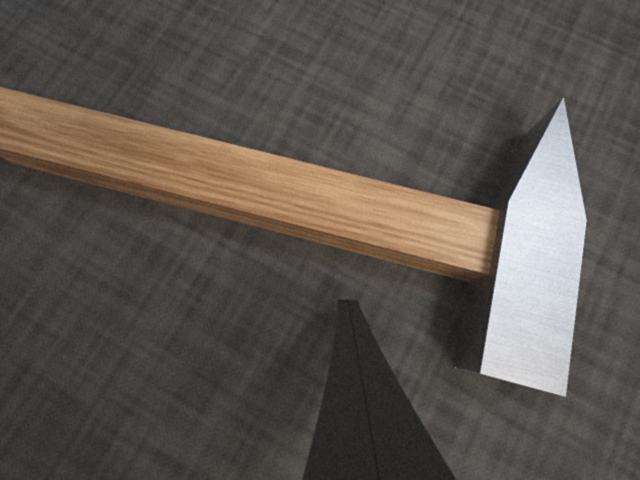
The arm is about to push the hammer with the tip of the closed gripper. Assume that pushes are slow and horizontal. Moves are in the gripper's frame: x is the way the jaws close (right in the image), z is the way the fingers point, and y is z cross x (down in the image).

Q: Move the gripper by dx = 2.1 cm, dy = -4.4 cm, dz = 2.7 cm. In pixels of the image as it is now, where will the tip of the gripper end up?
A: (397, 181)

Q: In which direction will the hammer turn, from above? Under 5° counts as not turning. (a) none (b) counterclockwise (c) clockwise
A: c
